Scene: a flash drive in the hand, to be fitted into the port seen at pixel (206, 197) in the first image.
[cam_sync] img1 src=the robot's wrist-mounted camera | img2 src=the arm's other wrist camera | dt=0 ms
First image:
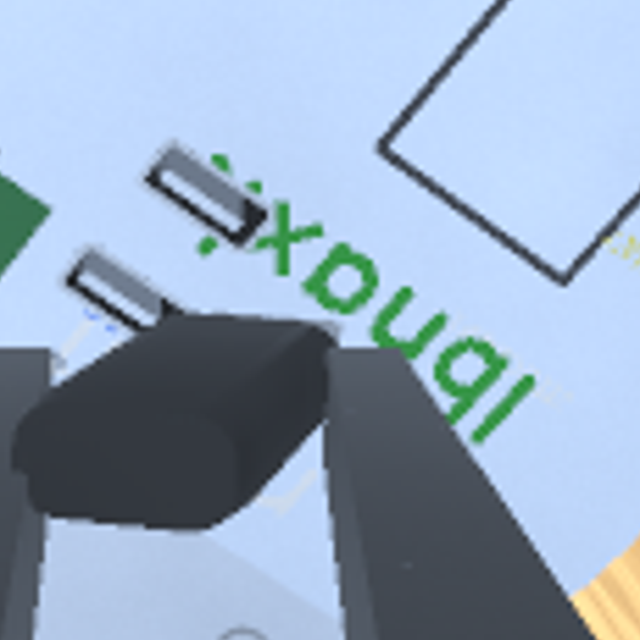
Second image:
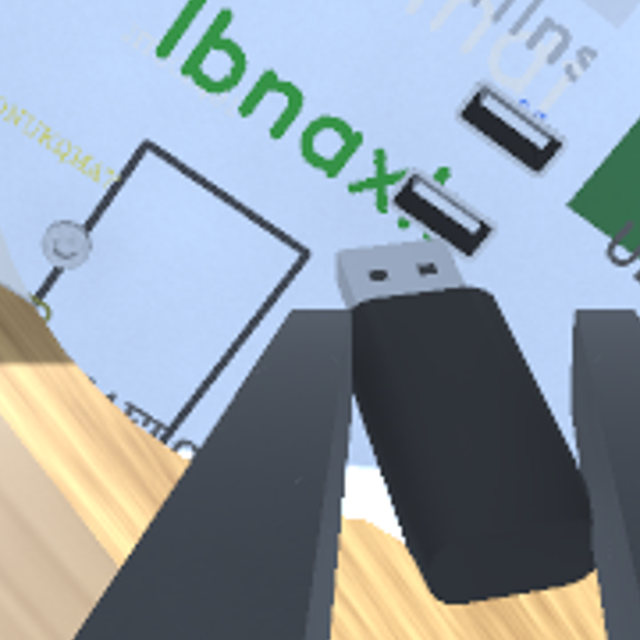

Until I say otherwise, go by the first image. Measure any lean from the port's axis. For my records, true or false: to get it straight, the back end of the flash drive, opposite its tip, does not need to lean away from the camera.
False
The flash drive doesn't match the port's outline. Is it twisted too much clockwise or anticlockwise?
anticlockwise
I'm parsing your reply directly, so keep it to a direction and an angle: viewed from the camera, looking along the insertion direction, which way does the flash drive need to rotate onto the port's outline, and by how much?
clockwise 37°
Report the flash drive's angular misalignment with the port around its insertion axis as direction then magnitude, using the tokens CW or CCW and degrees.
CCW 37
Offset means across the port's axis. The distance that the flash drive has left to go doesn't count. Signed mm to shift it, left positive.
5.6 mm
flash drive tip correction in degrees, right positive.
-14
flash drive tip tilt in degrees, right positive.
14
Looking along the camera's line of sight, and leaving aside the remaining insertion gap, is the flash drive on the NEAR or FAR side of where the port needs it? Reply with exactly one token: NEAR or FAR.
FAR
